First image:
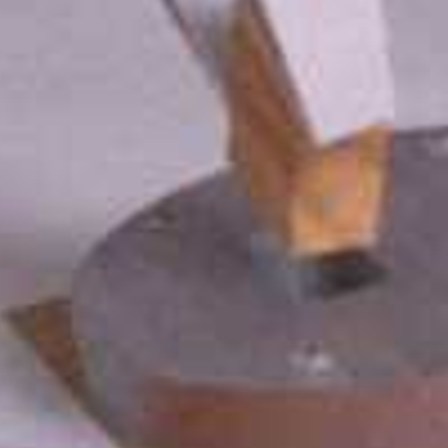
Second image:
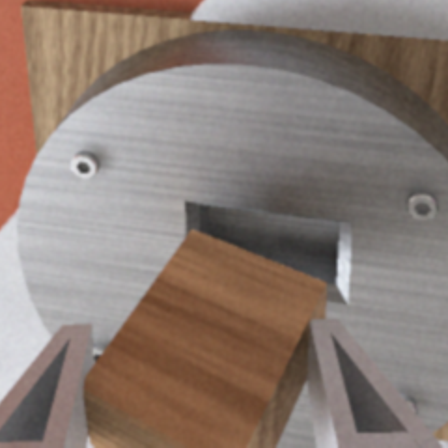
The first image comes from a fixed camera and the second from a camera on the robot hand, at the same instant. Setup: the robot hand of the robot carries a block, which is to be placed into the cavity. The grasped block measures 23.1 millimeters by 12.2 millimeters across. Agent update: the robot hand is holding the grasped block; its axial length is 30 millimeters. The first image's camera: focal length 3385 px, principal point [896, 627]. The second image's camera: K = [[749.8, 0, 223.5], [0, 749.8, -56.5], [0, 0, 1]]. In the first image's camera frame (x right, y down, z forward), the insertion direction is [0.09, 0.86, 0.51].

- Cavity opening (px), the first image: [322, 254]
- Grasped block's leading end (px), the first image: [300, 203]
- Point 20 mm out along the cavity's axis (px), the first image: [296, 118]
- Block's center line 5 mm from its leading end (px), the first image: [302, 172]
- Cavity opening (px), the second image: [266, 252]
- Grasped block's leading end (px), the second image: [258, 280]
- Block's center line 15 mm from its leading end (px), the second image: [212, 360]
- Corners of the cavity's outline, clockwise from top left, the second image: [196, 211], [339, 230], [336, 293], [198, 273]
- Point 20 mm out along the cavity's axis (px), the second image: [245, 350]
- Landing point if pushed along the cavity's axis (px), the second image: [266, 244]
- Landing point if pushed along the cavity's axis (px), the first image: [310, 258]
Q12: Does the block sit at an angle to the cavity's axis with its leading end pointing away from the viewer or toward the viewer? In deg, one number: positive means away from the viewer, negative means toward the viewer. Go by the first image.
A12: 14
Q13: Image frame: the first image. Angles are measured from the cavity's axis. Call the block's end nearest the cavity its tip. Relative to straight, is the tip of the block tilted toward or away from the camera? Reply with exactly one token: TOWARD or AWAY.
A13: AWAY
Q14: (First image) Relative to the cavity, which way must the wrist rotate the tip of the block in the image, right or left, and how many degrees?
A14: Right, 12 degrees
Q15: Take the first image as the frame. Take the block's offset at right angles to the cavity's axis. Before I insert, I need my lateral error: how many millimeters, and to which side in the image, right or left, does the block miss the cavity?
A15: 2 mm, left
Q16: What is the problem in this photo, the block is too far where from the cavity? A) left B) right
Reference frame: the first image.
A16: A
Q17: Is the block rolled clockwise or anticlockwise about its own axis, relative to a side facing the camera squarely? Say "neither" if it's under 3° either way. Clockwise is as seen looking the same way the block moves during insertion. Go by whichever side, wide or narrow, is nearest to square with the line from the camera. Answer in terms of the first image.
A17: Anticlockwise
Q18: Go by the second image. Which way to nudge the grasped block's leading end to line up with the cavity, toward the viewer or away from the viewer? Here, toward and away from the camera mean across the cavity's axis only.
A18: Away
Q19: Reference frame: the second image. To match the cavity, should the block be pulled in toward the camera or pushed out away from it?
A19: Pushed out
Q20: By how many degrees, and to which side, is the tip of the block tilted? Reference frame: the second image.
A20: 16° to the right
